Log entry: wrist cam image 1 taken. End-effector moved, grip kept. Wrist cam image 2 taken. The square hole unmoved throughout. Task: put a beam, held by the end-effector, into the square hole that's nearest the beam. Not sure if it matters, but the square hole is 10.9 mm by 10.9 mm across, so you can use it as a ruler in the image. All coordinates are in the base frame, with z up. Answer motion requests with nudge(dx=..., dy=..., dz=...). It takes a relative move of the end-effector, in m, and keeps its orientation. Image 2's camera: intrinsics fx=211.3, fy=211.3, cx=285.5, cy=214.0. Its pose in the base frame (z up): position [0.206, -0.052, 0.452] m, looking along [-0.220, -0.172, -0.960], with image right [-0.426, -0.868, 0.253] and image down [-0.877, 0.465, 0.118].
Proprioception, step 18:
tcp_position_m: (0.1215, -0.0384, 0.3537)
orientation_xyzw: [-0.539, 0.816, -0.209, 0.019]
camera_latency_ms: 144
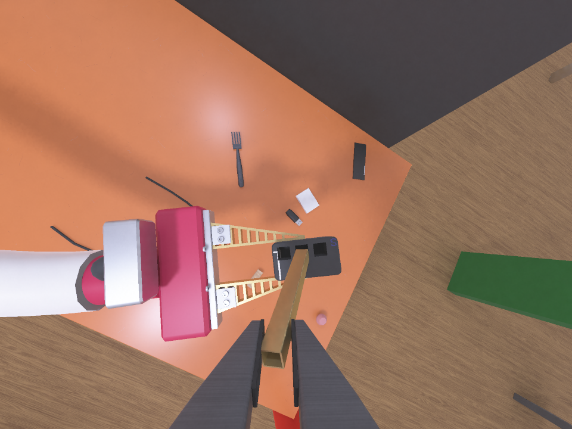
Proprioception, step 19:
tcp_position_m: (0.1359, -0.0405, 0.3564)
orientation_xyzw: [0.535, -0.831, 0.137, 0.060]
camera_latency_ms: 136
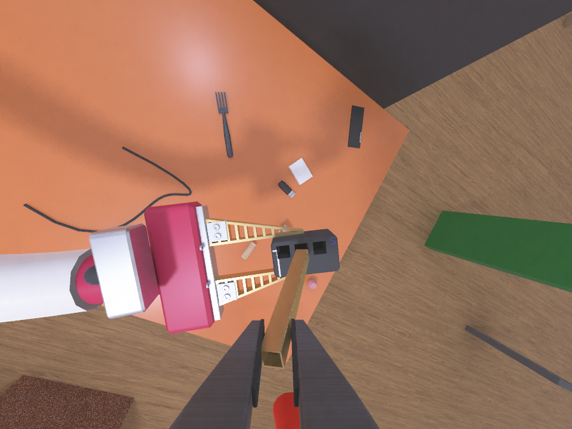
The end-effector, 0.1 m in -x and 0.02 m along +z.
nudge(dx=-0.1000, dy=0.0000, dz=0.0200)
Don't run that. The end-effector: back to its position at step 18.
nudge(dx=-0.0144, dy=0.0021, dz=-0.0027)
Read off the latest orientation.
[0.535, -0.831, 0.137, 0.060]
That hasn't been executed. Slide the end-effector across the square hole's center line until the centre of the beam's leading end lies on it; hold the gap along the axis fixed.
nudge(dx=0.0020, dy=-0.0007, dz=-0.0001)
